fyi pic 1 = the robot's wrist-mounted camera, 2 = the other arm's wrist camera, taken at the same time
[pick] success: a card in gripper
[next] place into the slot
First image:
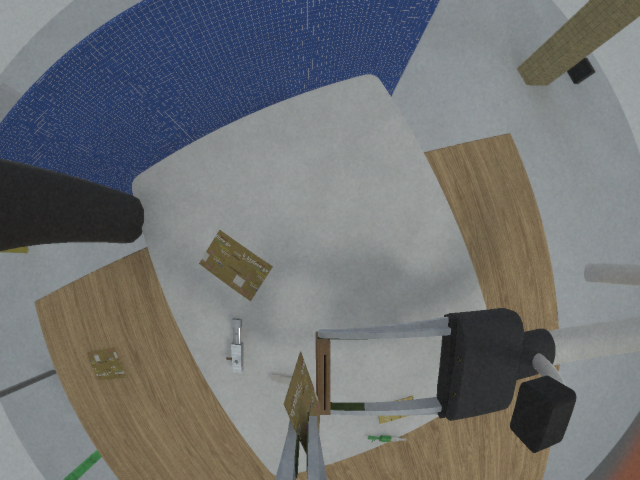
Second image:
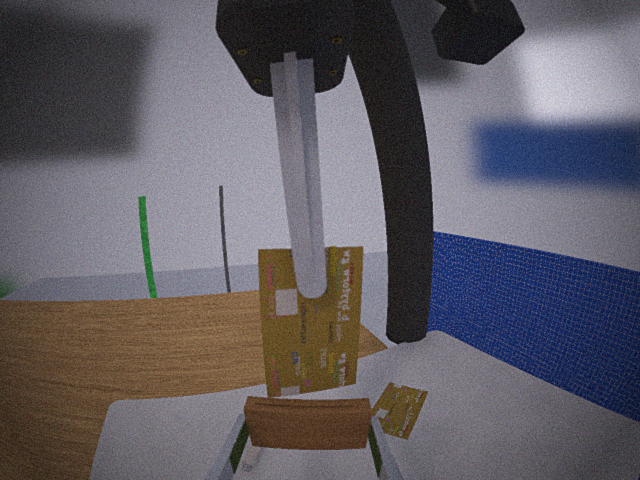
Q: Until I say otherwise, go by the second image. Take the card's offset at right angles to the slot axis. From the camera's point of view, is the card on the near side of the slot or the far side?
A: The far side.

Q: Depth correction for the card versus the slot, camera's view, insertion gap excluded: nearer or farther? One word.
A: nearer

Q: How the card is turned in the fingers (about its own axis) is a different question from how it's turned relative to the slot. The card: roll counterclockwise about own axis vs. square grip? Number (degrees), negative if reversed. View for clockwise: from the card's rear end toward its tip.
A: 17

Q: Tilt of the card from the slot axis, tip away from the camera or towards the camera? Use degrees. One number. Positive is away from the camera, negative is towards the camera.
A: -3

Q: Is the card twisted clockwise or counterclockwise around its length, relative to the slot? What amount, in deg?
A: 17° counterclockwise

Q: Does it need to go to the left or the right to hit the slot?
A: left
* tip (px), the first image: (310, 379)
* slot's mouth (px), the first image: (324, 384)
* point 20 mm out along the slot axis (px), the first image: (325, 395)
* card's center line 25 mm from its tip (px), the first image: (308, 393)
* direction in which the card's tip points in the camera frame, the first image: [0.03, 0.09, 1.00]
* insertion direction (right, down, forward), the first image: [-0.02, 0.08, 1.00]
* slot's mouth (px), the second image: (303, 405)
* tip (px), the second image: (313, 391)
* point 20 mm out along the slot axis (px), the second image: (302, 379)
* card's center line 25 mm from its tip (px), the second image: (313, 357)
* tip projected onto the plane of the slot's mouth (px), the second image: (313, 392)
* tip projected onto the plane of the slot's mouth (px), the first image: (310, 379)
